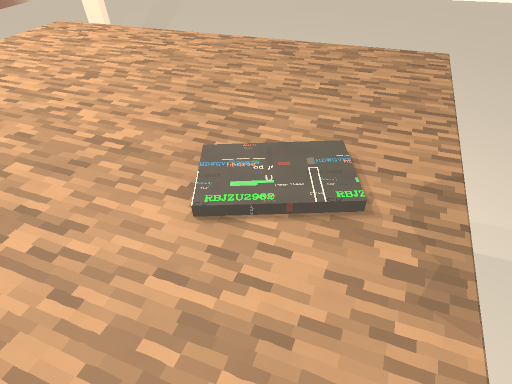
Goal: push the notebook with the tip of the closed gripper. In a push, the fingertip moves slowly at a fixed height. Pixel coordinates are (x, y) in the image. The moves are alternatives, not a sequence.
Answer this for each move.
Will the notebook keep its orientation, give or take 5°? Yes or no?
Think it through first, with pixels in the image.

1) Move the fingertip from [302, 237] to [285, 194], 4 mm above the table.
Center of mass: [275, 174]
Looking along the push, its line passes 3 mm right of the center of mass.
That leaves almost no lever to turn it.
Answer: Yes

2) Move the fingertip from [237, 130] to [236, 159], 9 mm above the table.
Center of mass: [275, 174]
Looking along the push, its line passes 39 mm right of the center of mass.
Pushing on the right turns it counterclockwise.
Answer: No

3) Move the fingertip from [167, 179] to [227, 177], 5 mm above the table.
Center of mass: [275, 174]
The line of the push goes through the center of mass.
That leaves almost no lever to turn it.
Answer: Yes

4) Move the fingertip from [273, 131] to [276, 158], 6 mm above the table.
Center of mass: [275, 174]
Looking along the push, its line passes 3 mm left of the center of mass.
That leaves almost no lever to turn it.
Answer: Yes

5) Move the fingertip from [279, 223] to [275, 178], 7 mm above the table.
Center of mass: [275, 174]
The line of the push goes through the center of mass.
That leaves almost no lever to turn it.
Answer: Yes

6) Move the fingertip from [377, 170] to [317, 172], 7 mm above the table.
Center of mass: [275, 174]
Looking along the push, its line passes 1 mm right of the center of mass.
That leaves almost no lever to turn it.
Answer: Yes
